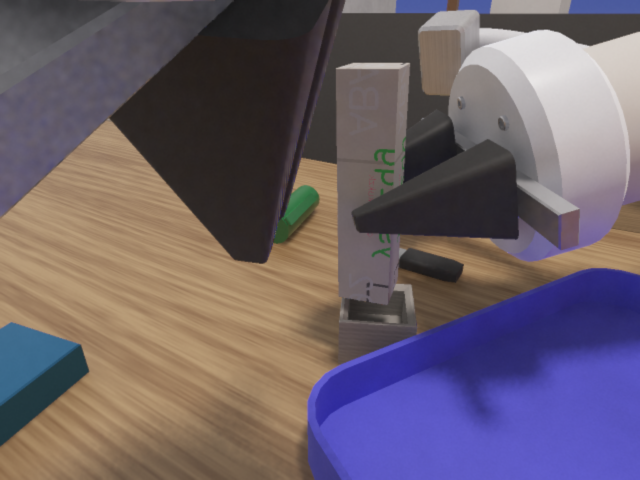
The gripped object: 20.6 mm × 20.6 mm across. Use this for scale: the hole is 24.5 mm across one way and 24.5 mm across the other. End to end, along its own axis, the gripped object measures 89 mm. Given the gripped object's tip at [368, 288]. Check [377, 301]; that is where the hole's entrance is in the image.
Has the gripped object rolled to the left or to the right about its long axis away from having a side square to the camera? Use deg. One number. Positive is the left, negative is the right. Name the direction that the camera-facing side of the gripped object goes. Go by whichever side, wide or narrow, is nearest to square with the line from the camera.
13
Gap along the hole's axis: 5.8 mm
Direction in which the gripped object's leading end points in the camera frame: [0.03, 0.90, 0.44]

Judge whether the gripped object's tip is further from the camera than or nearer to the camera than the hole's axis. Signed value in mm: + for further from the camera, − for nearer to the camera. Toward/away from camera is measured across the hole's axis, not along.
1.0

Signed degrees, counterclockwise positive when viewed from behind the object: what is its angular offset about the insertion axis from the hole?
-14

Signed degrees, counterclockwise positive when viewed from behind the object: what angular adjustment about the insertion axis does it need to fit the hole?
+14

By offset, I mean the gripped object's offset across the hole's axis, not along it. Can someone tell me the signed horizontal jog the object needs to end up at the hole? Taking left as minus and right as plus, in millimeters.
+4.1 mm

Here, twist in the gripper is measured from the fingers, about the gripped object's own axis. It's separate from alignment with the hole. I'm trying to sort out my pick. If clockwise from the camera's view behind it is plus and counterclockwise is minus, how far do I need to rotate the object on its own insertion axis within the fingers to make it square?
-27°

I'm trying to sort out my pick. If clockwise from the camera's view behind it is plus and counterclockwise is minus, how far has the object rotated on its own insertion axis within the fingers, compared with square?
27°
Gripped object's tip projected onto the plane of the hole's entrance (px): [368, 299]
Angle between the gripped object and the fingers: 77 degrees

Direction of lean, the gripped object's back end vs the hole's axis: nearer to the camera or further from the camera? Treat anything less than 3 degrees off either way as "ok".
ok
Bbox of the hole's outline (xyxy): [347, 284, 408, 321]
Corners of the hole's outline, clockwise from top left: [350, 284], [404, 287], [408, 321], [347, 317]
